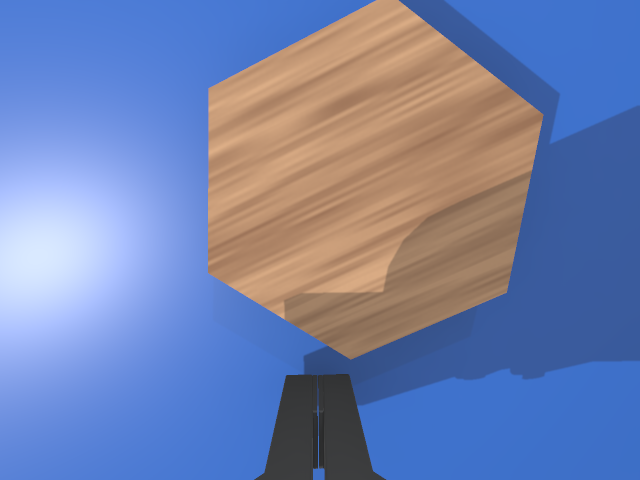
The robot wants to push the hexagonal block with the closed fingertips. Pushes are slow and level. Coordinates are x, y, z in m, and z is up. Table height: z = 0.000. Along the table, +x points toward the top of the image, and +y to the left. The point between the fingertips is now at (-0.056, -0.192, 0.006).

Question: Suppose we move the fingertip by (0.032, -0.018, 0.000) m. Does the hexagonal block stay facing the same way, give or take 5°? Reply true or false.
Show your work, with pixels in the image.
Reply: The push goes from (317, 401) to (393, 284).
In the image, it goes mostly up.
The center of mass is at (364, 192).
The push's line passes right of the center of mass.
Pushing up, right of the center of mass, turns it counterclockwise.
Answer: false
